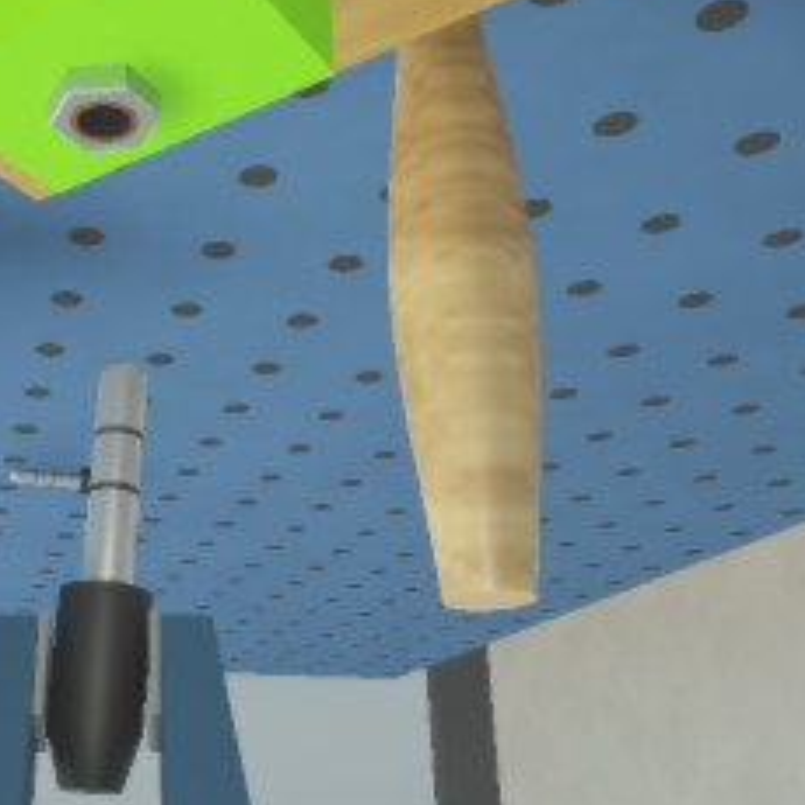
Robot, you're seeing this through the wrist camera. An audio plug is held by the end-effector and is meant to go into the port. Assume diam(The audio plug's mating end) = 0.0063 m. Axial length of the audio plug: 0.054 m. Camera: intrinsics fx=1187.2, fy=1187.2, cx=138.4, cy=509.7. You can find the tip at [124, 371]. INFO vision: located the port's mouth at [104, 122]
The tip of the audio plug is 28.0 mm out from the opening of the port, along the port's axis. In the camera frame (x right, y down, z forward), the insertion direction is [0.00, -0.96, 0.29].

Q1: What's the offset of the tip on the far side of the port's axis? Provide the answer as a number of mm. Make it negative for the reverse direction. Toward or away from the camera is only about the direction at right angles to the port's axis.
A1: 14.0

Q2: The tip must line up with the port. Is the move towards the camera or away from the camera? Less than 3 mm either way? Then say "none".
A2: Towards

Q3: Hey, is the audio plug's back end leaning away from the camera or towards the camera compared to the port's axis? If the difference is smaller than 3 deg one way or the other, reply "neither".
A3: neither

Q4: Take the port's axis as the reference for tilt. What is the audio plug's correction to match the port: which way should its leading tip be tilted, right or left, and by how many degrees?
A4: Left, 4 degrees
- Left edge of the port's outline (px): [76, 121]
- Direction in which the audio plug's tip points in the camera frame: [0.07, -0.95, 0.32]
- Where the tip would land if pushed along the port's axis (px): [124, 184]
